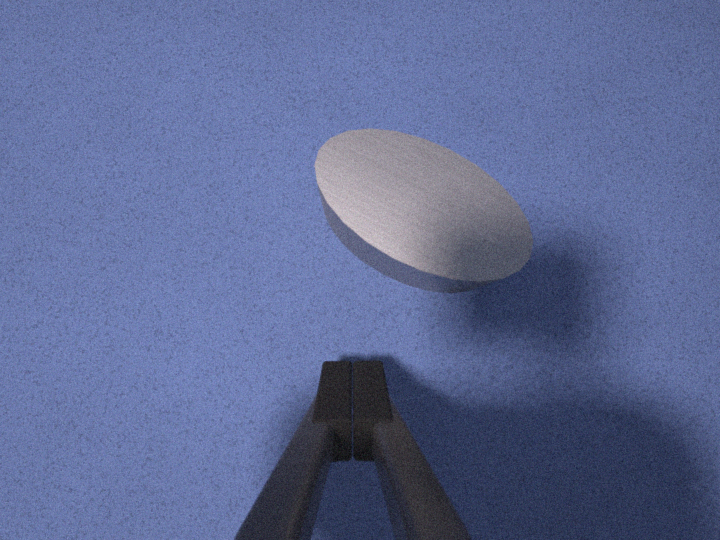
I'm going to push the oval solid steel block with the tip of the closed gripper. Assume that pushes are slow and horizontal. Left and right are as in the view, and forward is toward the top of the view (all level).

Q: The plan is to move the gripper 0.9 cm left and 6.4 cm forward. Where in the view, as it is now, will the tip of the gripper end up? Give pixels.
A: (329, 205)

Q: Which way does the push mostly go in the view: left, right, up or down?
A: up

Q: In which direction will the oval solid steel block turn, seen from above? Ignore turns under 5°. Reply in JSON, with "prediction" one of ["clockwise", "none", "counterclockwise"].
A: {"prediction": "clockwise"}
